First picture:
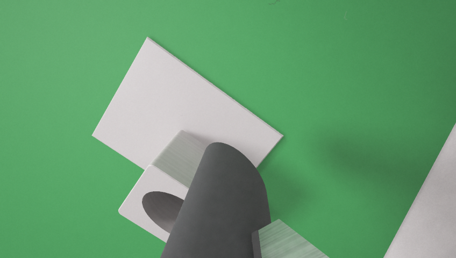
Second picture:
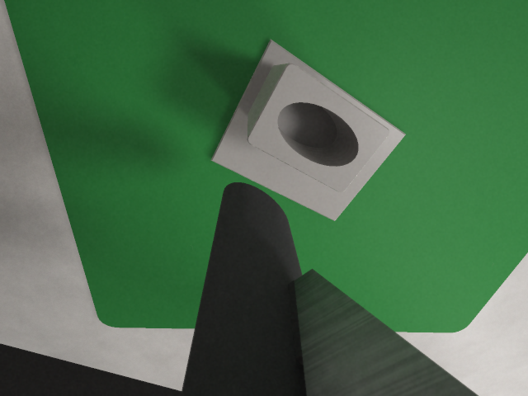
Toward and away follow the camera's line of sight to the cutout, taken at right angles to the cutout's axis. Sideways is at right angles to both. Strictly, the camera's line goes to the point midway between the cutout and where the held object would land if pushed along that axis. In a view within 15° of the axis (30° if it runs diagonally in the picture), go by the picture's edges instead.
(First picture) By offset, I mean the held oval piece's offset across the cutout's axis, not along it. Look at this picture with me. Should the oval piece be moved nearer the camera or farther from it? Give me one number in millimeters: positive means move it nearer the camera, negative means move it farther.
-31.3 mm
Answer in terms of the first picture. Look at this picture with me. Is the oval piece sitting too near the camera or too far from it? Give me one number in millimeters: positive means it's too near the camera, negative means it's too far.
+31.3 mm
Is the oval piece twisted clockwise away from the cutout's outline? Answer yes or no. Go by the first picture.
Yes
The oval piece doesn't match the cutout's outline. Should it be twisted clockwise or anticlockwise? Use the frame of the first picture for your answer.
anticlockwise
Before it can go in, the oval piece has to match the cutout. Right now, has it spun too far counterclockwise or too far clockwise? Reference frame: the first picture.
clockwise
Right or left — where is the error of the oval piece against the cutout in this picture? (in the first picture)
Right
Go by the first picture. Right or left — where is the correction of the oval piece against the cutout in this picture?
Left
